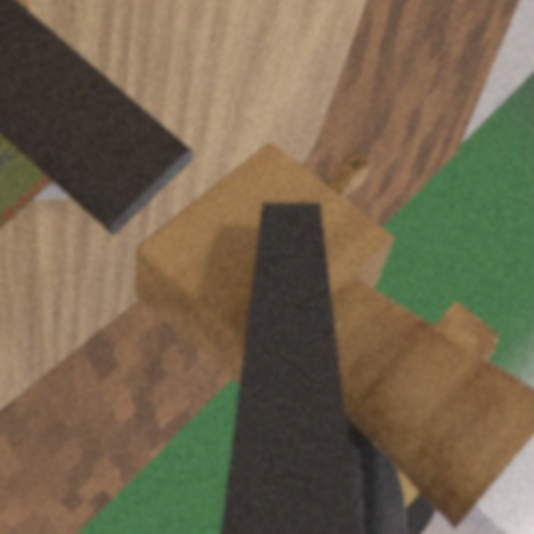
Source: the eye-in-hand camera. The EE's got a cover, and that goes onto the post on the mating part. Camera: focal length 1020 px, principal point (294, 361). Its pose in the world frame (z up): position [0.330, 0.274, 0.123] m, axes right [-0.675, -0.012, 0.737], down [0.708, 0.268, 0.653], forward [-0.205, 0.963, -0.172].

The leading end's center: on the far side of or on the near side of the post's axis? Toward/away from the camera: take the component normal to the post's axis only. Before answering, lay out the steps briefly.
Leading end at (202, 217), post at (152, 192)
Gap along the axis ≈ 10.3 mm
Pushed straight on, it lands at (126, 150)
Its miss has a component of 46.8 px to the near side
Scale that way ≈ 3.91 px/mm
Offset = 46.8 / 3.91 = 12.0 mm
Answer: near side

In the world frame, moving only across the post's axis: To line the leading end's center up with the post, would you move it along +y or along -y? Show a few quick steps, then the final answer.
Move toward the bottom of the picture ≈ 1.5 mm, along [0.97, 0.25, 0.00]
Move to the far side ≈ 12.0 mm, along [-0.25, 0.97, 0.00]
y: 1.5 × 0.25 + 12.0 × 0.97 = 12.0 mm
Answer: +y

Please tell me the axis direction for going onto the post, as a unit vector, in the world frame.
[0.00, 0.00, -1.00]

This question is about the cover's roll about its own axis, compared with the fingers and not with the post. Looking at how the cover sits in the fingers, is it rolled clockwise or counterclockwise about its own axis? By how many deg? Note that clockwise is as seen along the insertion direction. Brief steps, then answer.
Across its leading end, its midline runs from (133, 272) to (265, 166)
Square in the fingers, that would run from (136, 285) to (266, 151)
So it's rolled about 16° clockwise
Answer: clockwise, 16°

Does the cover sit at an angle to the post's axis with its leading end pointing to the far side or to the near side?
far side

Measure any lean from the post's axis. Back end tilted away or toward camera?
toward

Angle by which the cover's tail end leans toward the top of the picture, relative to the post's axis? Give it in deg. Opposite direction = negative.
2

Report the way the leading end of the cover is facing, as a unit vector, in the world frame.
[0.02, 0.05, -1.00]

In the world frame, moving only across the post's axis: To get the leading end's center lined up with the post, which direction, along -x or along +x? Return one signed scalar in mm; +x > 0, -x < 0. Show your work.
Move toward the bottom of the picture ≈ 1.5 mm, along [0.97, 0.25, 0.00]
Move to the far side ≈ 12.0 mm, along [-0.25, 0.97, 0.00]
x: 1.5 × 0.97 + 12.0 × -0.25 = -1.5 mm
Answer: -1.5

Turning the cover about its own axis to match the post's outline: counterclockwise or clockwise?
counterclockwise
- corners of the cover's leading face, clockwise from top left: (134, 246), (270, 138), (260, 192), (133, 296)
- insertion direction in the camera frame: [-0.74, -0.65, 0.17]
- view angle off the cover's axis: 68°
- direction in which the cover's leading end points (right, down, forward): [-0.75, -0.62, 0.22]
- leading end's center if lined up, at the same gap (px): (220, 252)
